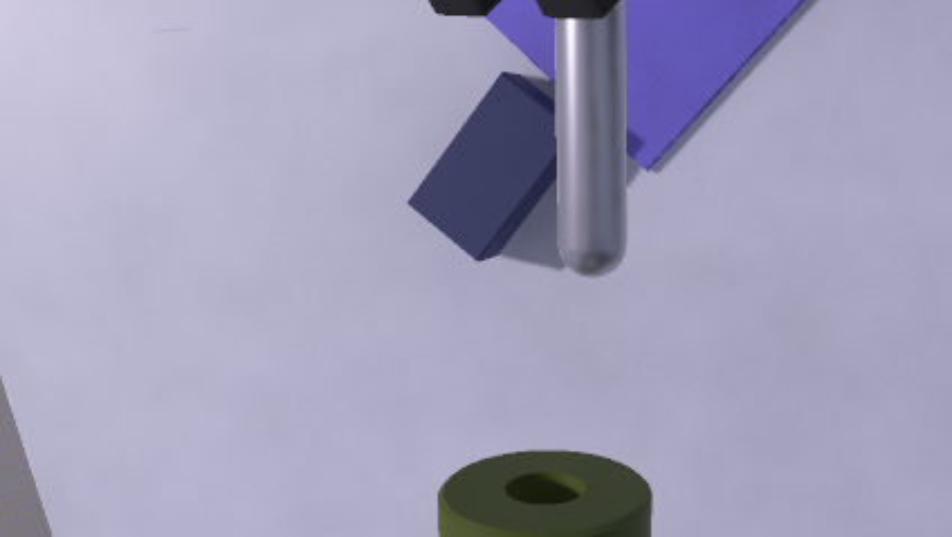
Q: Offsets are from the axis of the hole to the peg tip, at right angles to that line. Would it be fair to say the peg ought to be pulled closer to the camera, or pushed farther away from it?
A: pulled
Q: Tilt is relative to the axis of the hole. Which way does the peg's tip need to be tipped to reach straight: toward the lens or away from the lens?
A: Away from the lens, by 3.3°.
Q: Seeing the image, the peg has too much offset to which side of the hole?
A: The right
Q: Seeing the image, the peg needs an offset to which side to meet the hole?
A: The left
